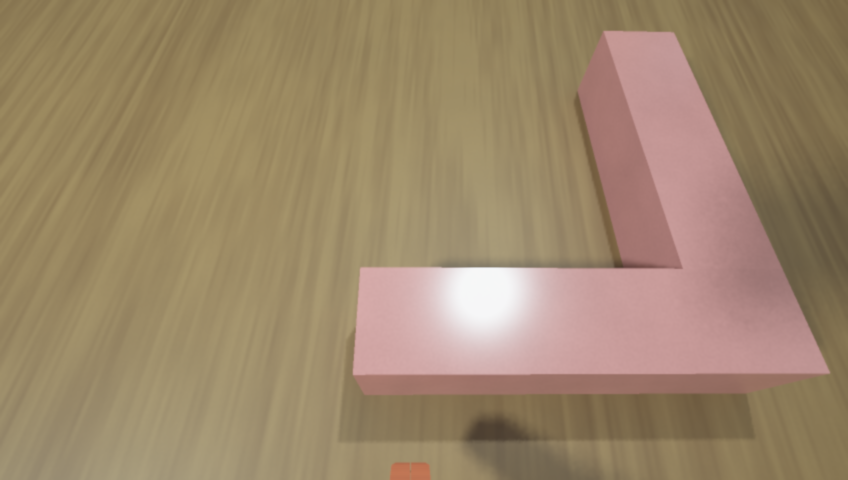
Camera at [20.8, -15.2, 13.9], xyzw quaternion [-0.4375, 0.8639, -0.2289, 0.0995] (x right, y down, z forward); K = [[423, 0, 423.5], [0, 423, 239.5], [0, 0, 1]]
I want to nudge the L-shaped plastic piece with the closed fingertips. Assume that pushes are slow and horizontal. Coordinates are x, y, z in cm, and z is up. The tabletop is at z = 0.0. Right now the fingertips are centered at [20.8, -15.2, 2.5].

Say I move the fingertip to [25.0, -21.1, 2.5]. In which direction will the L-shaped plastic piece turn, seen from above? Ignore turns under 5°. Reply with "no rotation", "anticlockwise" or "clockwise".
clockwise

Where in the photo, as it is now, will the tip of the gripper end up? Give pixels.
[484, 222]
